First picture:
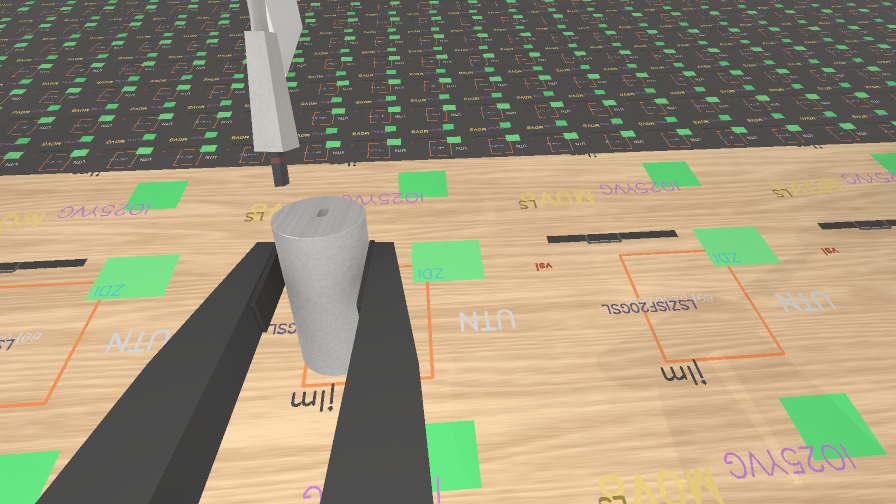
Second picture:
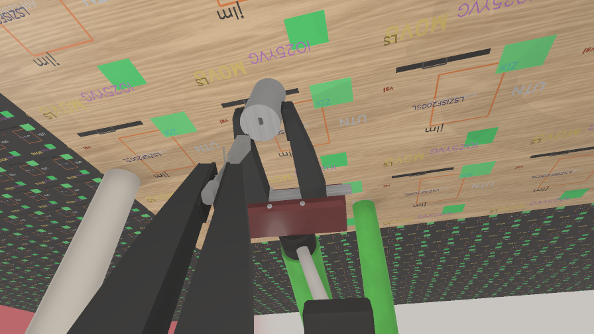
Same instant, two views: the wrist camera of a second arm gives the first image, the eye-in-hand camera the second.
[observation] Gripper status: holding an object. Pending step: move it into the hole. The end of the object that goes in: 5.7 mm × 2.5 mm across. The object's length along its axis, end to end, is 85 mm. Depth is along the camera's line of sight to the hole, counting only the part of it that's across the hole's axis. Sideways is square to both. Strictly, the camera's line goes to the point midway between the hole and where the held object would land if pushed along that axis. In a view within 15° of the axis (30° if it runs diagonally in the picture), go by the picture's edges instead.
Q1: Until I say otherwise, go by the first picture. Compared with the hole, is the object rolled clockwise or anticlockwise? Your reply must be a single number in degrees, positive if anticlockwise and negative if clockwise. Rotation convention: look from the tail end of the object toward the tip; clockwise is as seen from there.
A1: -9
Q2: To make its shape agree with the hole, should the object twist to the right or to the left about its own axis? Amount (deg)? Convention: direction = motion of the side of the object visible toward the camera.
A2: 9° right
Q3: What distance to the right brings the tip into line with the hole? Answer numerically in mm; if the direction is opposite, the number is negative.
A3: 10.6
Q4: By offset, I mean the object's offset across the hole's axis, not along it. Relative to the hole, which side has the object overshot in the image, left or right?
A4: Left
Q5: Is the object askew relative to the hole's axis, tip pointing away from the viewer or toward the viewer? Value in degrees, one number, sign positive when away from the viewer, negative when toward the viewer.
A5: -9
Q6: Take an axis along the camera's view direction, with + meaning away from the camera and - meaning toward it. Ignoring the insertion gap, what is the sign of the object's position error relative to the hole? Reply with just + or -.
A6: -
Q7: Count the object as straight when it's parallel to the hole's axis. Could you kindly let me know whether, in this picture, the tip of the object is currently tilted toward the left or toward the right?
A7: The tip is tilted toward the left.
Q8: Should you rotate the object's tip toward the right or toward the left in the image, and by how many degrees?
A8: Toward the right, 3°
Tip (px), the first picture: (282, 184)
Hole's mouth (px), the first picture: (323, 212)
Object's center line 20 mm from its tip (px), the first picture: (273, 117)
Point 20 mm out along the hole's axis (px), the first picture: (313, 154)
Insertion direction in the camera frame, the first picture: [0.00, 0.85, 0.53]
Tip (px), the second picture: (247, 137)
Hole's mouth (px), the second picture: (260, 121)
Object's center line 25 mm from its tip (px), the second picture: (239, 149)
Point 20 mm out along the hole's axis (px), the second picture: (256, 134)
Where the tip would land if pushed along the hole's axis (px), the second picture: (250, 129)
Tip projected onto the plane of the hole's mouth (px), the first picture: (290, 220)
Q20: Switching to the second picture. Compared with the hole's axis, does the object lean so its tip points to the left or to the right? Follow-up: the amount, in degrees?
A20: 5° right
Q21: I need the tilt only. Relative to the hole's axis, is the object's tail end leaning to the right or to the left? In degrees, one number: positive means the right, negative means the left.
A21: -5
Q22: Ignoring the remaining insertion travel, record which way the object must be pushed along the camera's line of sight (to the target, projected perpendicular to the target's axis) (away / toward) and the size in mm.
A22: Toward, 9.4 mm
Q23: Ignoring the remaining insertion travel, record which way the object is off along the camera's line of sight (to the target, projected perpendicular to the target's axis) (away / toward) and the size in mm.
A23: Away, 9.4 mm
